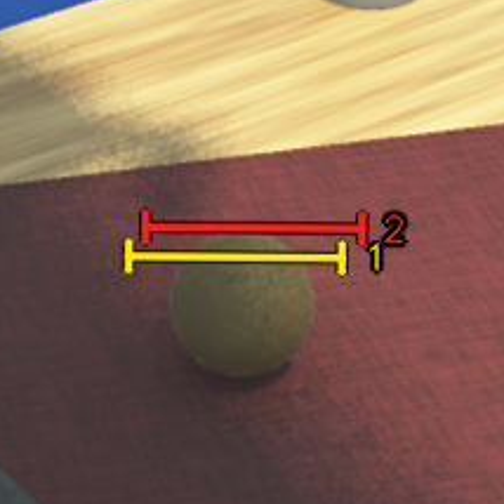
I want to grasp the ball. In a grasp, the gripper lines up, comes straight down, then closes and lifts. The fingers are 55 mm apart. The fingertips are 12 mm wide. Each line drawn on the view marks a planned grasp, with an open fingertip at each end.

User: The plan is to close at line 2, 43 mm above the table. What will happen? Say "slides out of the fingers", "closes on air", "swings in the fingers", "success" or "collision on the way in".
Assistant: closes on air
